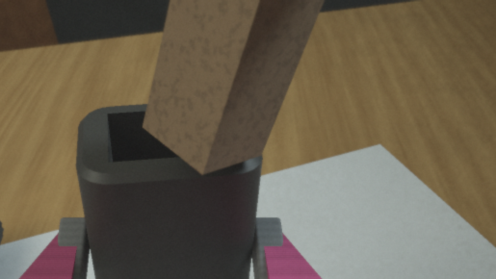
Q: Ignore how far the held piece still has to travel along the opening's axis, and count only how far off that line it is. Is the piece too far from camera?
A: No
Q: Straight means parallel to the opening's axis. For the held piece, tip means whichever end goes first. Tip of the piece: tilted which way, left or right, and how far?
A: 15° to the left
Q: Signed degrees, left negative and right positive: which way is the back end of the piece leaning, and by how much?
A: +15°
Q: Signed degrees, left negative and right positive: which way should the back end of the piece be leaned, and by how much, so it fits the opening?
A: -15°
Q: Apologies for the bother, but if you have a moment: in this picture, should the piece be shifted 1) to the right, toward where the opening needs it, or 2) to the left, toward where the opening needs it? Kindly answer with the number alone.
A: 2
